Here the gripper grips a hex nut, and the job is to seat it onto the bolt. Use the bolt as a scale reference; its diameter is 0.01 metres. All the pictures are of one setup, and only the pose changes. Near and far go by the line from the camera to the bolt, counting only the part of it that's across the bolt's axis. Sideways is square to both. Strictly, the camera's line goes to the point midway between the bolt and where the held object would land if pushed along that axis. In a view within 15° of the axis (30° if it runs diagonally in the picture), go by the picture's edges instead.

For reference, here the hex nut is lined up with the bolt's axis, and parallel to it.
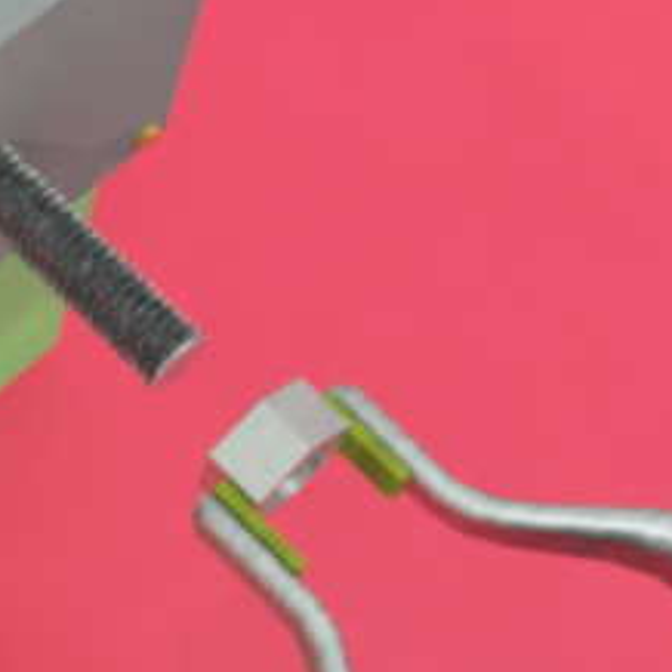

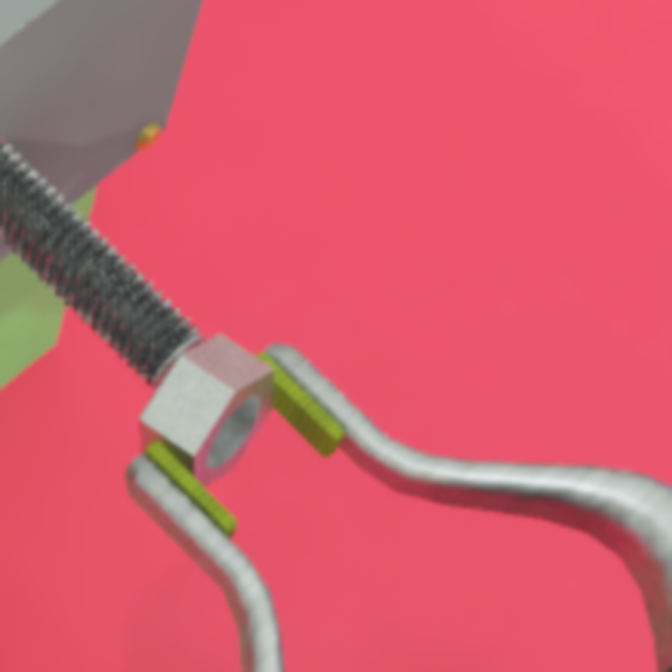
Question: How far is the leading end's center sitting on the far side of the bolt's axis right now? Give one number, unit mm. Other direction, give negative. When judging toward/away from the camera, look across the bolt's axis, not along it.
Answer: -0.3

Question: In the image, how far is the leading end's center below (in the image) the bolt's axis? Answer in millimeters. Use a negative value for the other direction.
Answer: 2.9

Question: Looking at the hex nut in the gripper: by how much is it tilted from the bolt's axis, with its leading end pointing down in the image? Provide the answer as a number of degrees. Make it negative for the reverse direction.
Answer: 10

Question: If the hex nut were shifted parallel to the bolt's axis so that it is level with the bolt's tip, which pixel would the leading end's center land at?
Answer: (164, 380)

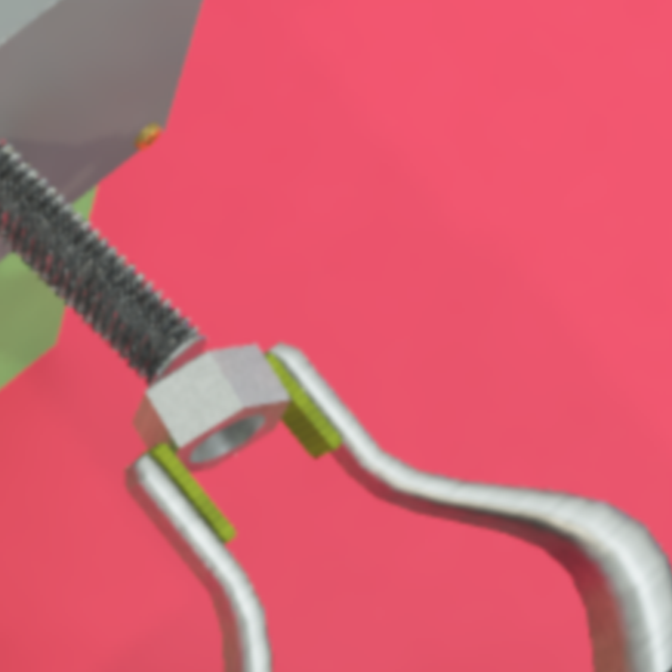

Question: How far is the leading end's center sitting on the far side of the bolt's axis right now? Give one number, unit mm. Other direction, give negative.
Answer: 1.3

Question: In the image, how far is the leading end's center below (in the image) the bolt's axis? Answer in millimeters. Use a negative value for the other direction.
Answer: 0.5

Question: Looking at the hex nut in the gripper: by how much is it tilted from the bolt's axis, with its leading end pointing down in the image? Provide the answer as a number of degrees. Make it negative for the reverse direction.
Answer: -14

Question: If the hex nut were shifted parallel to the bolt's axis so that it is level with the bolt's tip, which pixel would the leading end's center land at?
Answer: (179, 369)

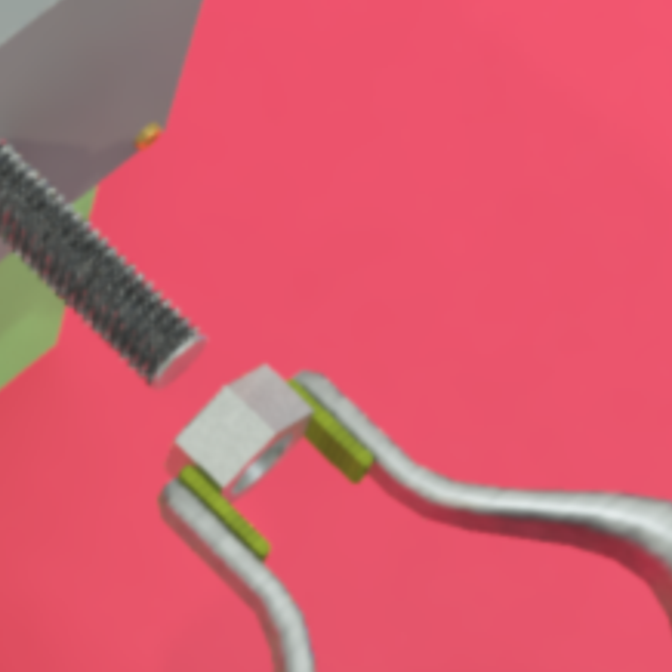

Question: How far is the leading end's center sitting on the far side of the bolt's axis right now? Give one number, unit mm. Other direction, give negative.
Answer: 3.9

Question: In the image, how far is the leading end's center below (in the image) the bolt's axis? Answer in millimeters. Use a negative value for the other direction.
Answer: 1.7

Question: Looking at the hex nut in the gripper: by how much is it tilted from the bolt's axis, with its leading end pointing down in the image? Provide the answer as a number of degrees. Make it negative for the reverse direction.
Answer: 0

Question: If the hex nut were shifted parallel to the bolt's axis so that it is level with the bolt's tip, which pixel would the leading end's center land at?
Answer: (176, 378)

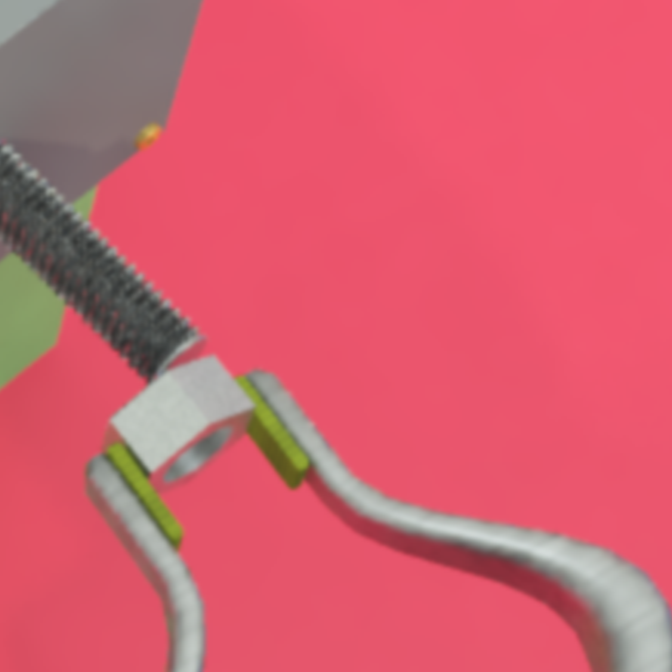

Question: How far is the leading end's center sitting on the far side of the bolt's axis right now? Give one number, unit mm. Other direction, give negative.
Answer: -2.4

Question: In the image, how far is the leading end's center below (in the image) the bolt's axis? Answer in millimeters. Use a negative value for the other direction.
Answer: 5.5

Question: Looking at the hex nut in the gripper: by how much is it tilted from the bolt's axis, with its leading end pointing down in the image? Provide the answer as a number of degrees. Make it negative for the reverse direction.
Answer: -7

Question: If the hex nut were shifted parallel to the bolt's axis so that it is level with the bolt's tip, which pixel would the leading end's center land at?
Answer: (147, 392)

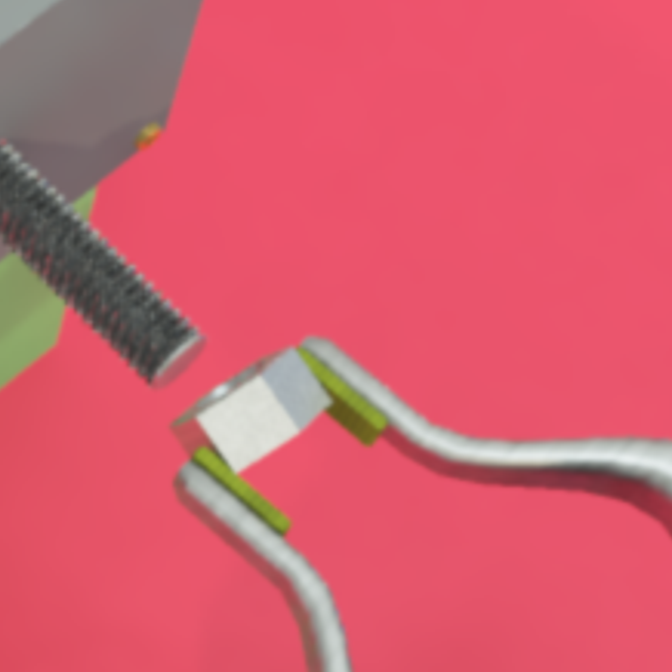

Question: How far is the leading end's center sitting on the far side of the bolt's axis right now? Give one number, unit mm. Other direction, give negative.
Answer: 1.0

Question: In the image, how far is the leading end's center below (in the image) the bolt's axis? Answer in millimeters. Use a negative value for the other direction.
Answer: -2.3

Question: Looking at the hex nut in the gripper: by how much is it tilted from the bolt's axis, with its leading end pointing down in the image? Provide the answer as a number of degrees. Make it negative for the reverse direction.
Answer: -11

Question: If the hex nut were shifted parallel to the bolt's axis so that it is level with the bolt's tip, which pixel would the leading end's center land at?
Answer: (195, 352)

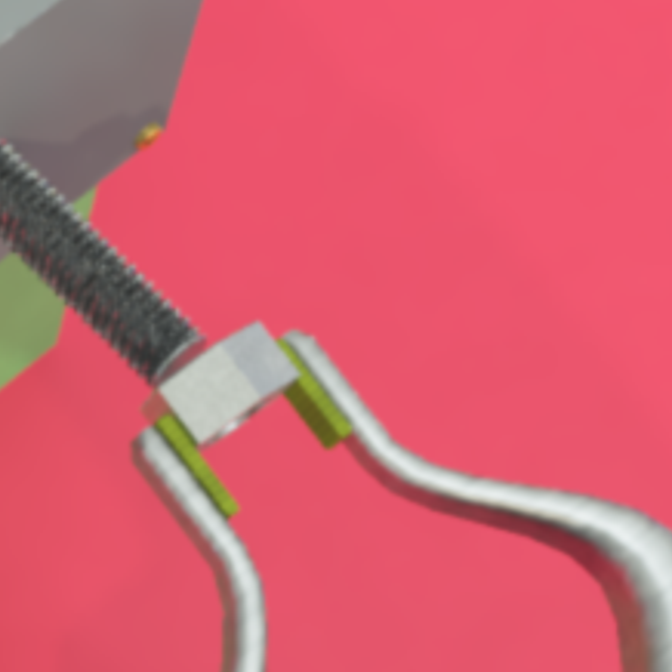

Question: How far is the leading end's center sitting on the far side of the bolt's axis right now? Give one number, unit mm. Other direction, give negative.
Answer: -3.2

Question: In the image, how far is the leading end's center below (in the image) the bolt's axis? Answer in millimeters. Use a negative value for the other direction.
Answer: -1.5

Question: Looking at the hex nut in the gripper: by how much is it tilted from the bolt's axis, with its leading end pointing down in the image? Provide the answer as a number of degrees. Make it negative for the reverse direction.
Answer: -8

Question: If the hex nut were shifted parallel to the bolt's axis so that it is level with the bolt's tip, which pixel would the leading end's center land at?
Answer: (185, 352)
